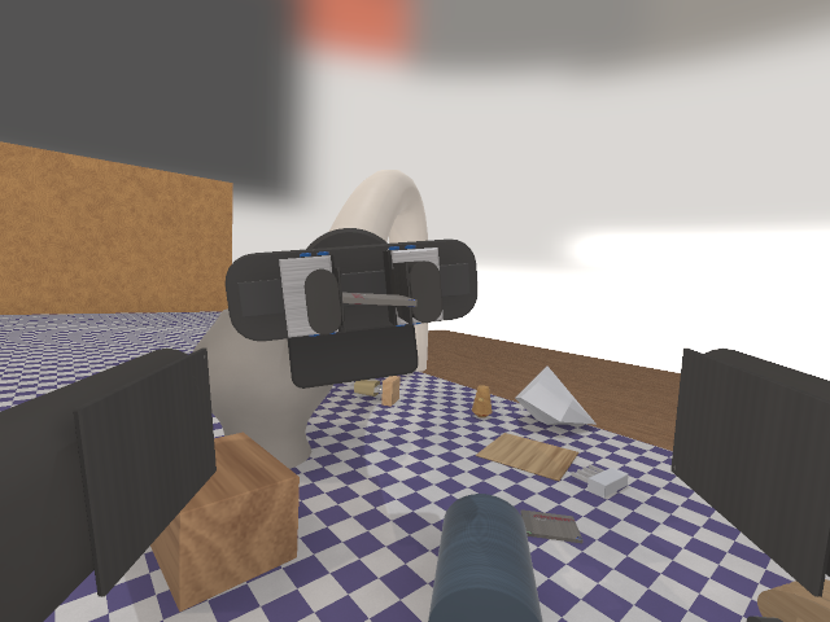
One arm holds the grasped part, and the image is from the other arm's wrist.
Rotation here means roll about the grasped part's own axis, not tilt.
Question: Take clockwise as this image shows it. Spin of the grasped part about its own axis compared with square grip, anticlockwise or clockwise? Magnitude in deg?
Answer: 8° clockwise

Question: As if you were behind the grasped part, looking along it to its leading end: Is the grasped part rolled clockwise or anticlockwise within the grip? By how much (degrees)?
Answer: 8° anticlockwise

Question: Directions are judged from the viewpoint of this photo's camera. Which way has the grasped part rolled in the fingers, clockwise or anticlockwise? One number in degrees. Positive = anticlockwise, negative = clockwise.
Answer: -8

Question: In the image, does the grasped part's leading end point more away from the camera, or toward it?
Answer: toward

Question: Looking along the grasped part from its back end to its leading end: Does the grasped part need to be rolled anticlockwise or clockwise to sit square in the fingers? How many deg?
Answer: 8° clockwise
